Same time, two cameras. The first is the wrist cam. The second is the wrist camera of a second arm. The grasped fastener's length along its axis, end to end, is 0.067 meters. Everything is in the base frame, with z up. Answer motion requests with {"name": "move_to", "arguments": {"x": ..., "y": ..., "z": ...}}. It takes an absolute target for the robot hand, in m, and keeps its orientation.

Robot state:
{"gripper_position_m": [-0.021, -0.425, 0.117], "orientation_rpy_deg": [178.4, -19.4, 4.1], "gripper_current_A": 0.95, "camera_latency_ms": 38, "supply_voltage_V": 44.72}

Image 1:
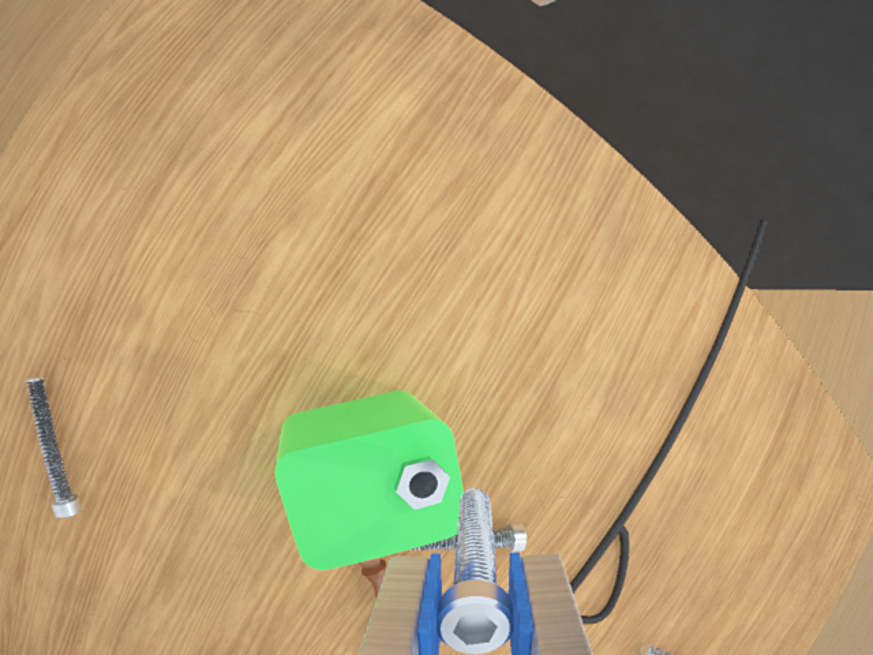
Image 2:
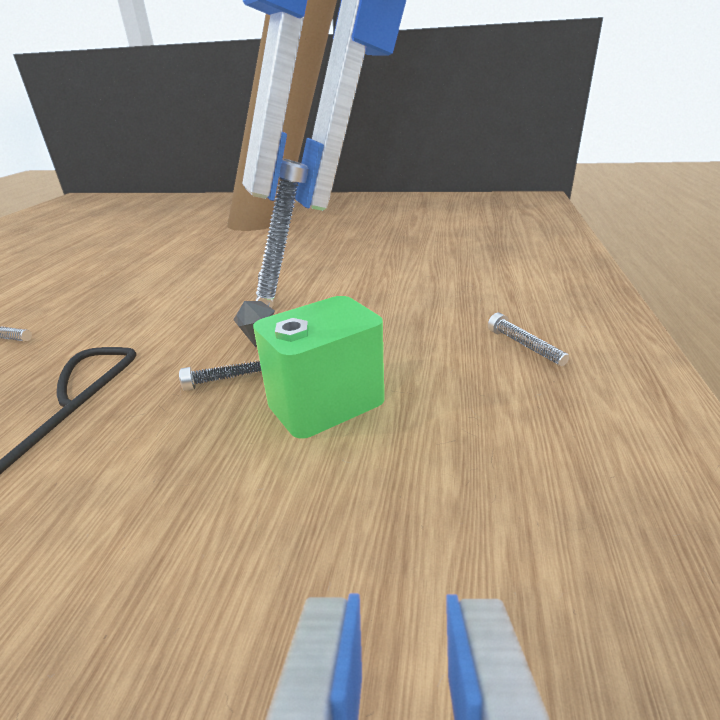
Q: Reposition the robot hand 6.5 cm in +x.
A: {"name": "move_to", "arguments": {"x": 0.044, "y": -0.425, "z": 0.117}}

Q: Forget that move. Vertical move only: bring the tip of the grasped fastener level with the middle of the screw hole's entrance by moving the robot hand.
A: {"name": "move_to", "arguments": {"x": -0.021, "y": -0.425, "z": 0.096}}
